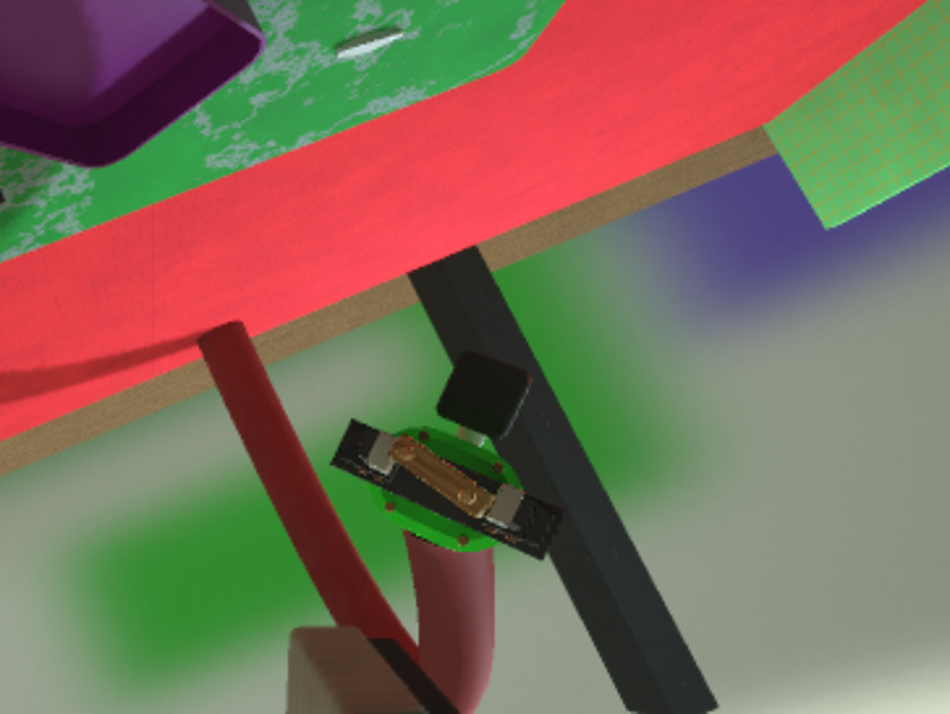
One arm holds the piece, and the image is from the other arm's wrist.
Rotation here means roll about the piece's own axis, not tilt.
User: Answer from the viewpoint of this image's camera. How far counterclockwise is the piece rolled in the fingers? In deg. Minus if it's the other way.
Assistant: -13
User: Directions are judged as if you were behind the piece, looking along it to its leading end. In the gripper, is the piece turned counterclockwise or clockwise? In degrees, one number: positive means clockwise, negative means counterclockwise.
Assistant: -13
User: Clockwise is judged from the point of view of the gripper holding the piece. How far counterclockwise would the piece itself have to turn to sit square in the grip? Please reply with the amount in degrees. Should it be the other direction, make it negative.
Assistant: -13
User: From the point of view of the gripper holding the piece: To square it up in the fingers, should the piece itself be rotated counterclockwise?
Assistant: no
